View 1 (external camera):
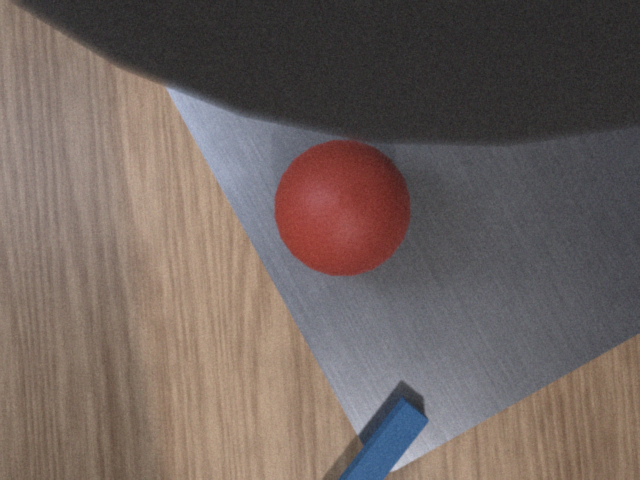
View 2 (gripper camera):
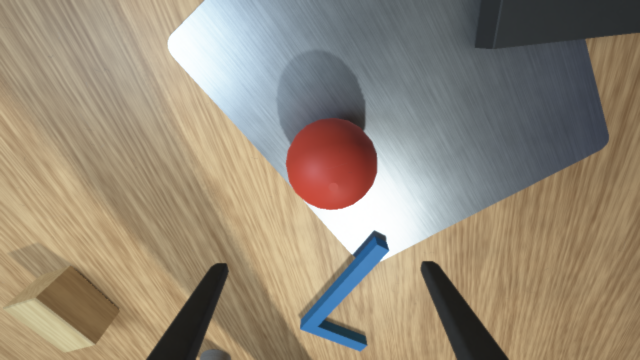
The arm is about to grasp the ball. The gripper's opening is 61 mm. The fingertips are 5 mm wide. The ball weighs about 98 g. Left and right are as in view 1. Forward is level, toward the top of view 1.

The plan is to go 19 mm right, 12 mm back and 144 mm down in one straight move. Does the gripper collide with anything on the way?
Yes.
